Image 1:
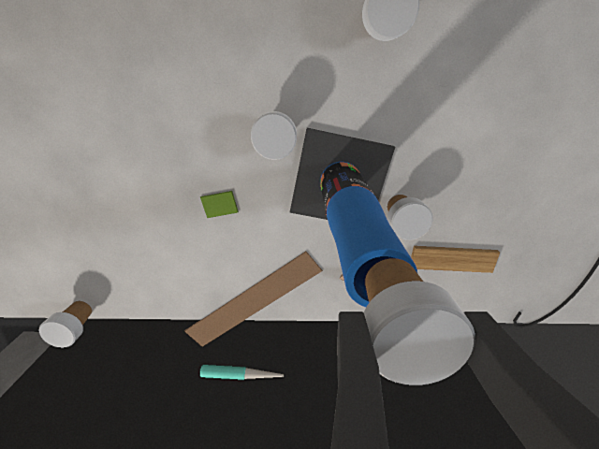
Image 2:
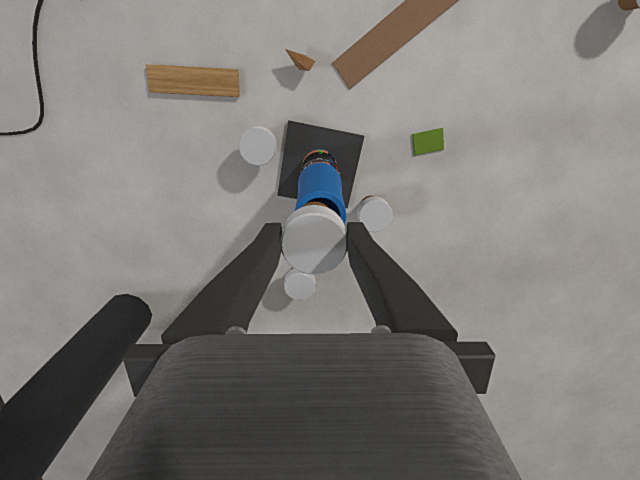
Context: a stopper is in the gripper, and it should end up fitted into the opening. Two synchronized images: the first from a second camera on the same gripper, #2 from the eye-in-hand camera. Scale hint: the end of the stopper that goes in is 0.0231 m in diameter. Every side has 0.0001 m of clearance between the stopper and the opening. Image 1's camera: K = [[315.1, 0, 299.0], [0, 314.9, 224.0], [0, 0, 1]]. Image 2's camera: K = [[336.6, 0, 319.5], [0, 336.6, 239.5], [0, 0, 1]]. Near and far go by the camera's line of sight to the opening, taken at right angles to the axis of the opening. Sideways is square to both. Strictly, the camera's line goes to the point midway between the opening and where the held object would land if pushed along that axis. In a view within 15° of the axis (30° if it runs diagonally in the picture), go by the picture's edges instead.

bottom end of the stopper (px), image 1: [390, 280]
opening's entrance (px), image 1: [381, 280]
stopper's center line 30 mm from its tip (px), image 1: [414, 332]
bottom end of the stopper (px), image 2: [314, 219]
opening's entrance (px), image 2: [320, 216]
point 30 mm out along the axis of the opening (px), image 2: [320, 236]
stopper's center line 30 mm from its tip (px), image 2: [314, 239]
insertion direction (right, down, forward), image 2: [0.00, -0.39, 0.92]
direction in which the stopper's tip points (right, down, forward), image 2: [-0.01, -0.40, 0.92]
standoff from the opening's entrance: 1.2 mm
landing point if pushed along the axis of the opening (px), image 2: [314, 218]
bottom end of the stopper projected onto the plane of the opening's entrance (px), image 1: [389, 278]

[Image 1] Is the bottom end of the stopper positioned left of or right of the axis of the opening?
right

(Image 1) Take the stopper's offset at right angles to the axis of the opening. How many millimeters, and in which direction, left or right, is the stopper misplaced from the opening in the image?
3.4 mm, right

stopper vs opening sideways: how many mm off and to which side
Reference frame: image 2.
3.3 mm, left

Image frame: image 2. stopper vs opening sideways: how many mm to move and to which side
3.3 mm, right
